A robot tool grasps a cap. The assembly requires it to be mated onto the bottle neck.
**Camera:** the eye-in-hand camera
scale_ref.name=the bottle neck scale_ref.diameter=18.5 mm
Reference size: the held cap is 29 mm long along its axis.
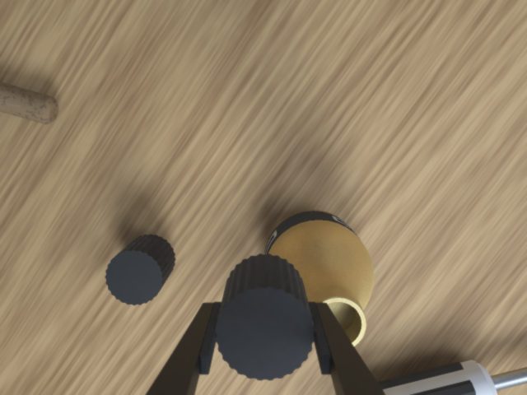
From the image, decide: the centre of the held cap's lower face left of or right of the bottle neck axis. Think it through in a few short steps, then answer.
Leading end at [264, 291], bottle neck at [337, 325]
Gap along the axis ≈ 2.6 mm
Pushed straight on, it lands at [264, 288]
Its miss has a component of 63.8 px left
Scale that way ≈ 3.23 px/mm
Offset = 63.8 / 3.23 = 19.8 mm
Final answer: left
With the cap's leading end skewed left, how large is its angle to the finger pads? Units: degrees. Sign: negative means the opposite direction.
0
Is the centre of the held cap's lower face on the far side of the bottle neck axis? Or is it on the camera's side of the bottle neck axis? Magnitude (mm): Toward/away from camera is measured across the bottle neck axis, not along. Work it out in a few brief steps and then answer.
Leading end at [264, 291], bottle neck at [337, 325]
Gap along the axis ≈ 2.6 mm
Pushed straight on, it lands at [264, 288]
Its miss has a component of 49.7 px towards the camera
Scale that way ≈ 3.07 px/mm
Offset = 49.7 / 3.07 = 16.2 mm
Final answer: 16.2 mm to the camera's side
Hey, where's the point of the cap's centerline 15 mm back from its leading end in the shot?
[264, 311]
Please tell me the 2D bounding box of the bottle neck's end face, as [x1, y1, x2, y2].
[307, 297, 366, 352]
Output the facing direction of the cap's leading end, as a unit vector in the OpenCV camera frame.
[0.00, -0.15, 0.99]
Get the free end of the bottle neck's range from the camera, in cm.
15.0 cm
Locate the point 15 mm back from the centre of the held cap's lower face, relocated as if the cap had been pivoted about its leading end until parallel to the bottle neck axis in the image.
[264, 311]
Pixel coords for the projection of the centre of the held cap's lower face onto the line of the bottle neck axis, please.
[338, 328]
